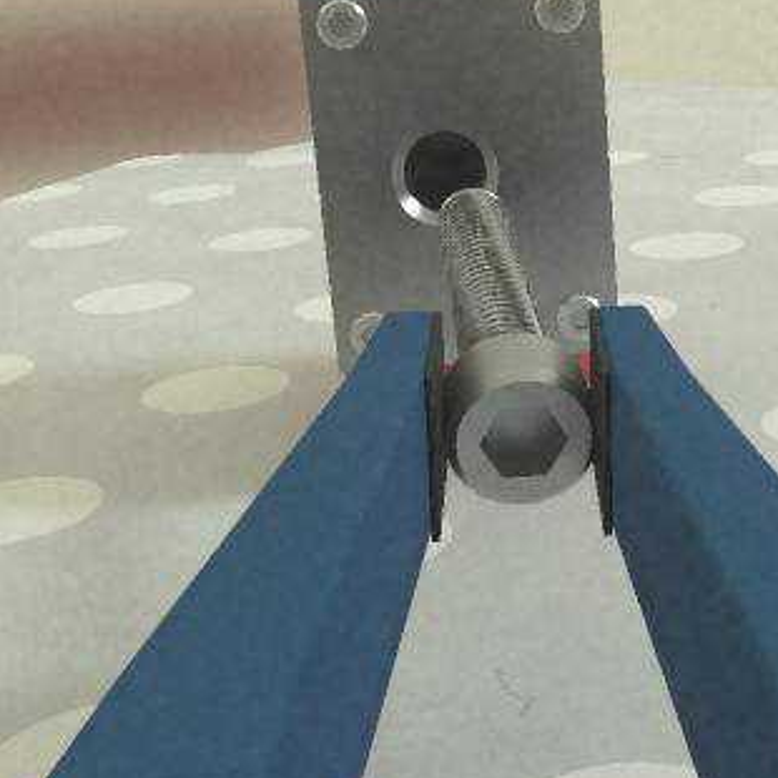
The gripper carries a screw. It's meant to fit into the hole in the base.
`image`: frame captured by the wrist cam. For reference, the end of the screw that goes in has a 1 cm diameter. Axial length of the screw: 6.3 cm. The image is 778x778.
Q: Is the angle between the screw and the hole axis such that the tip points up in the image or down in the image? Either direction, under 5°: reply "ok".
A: Up
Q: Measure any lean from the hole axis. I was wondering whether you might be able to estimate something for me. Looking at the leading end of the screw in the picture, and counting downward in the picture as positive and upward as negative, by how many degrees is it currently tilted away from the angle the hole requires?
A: -8°
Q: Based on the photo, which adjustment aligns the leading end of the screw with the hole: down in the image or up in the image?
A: Up
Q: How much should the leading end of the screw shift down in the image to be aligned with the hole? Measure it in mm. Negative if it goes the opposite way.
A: -5.7
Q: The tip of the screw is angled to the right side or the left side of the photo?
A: It is angled to the left side.
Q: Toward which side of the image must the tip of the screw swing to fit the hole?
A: Right
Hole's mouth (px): [445, 174]
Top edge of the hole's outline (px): [444, 132]
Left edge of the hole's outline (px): [403, 174]
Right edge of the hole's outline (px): [487, 173]
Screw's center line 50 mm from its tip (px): [510, 382]
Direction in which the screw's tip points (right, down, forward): [-0.13, -0.40, 0.91]
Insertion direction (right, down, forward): [-0.07, -0.27, 0.96]
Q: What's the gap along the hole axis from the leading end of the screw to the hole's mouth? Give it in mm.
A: Hard to tell from nearly end-on: roughly 0 to 19 mm. A side view would help.
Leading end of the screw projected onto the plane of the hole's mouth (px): [472, 214]
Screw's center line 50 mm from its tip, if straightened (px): [482, 318]
